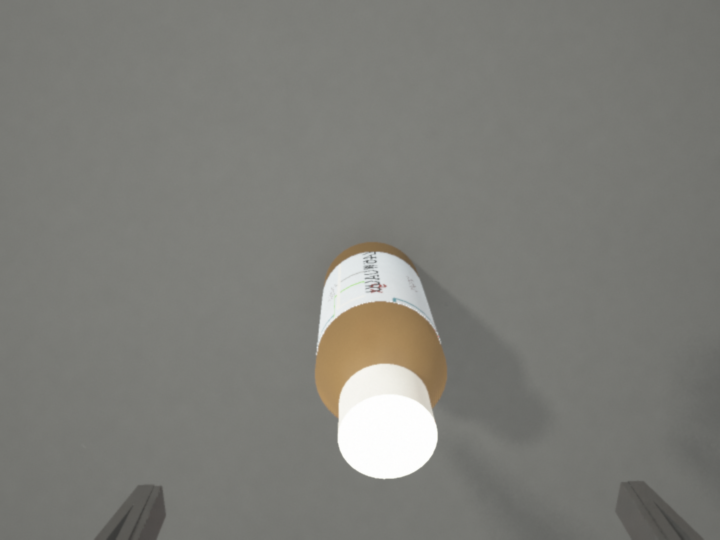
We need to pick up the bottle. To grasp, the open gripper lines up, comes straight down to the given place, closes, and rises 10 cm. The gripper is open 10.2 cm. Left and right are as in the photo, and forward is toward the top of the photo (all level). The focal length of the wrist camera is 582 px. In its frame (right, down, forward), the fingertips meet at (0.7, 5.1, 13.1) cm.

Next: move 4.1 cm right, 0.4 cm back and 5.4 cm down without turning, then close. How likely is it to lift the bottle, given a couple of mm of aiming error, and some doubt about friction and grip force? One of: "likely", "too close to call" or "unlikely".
unlikely

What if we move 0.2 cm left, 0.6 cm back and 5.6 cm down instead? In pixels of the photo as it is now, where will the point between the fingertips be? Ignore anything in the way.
(374, 389)

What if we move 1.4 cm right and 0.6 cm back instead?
(454, 518)

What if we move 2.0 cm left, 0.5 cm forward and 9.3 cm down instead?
(320, 311)

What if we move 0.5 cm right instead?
(413, 497)

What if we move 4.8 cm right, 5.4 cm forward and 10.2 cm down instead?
(508, 175)

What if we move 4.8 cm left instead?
(179, 500)

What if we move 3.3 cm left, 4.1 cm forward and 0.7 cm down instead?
(240, 322)
